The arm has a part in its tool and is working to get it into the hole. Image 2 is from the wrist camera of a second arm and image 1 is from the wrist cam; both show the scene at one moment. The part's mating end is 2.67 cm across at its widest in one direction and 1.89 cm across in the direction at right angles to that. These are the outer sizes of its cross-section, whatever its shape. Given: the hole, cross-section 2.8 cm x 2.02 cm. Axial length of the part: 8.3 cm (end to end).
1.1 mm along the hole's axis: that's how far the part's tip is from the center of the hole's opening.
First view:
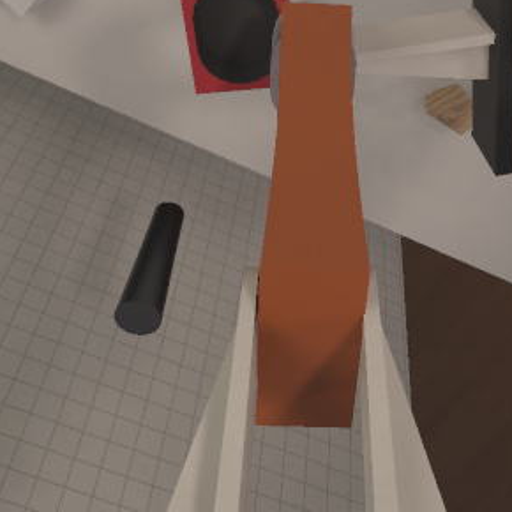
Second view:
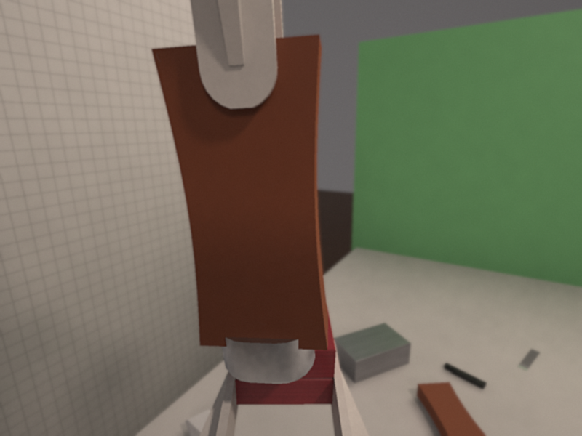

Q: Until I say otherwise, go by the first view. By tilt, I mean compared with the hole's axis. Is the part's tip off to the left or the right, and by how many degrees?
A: The right, 2°
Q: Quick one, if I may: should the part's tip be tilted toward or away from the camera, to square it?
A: Away
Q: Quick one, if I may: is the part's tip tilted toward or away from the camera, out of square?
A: Toward
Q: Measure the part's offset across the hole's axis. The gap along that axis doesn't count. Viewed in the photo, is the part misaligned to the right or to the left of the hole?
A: Right
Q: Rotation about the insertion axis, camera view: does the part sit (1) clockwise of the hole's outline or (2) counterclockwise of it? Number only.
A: 1
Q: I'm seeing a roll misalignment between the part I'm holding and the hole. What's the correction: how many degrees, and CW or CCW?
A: 7° CCW
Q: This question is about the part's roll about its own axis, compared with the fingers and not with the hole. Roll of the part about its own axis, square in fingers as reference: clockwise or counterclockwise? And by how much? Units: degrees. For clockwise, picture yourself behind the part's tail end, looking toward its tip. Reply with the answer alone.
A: Clockwise, 3°
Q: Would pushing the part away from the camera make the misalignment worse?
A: Yes
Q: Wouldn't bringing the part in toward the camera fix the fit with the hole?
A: Yes
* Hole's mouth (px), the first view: (237, 33)
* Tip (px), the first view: (313, 45)
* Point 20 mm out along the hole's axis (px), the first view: (233, 77)
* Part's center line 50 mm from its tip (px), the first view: (311, 193)
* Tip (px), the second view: (269, 359)
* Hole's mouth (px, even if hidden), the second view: (284, 324)
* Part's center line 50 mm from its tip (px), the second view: (255, 195)
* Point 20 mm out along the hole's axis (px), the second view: (284, 273)
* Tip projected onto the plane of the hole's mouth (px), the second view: (269, 362)
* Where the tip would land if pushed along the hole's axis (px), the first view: (313, 42)
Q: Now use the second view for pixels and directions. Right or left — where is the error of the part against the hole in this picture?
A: Left
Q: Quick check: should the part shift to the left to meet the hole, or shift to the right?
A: It should shift to the right.
